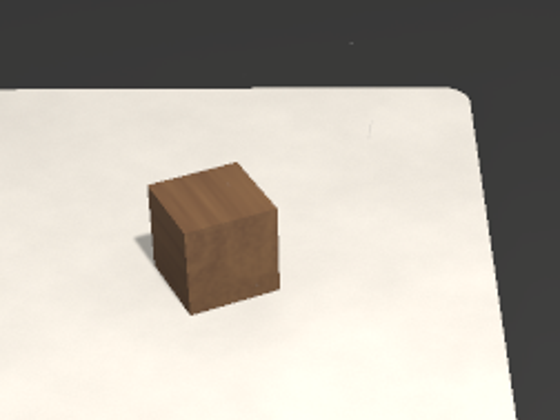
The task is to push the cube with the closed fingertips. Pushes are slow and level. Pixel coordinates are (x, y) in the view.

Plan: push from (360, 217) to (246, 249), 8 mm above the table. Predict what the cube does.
It slides along with almost no turn.
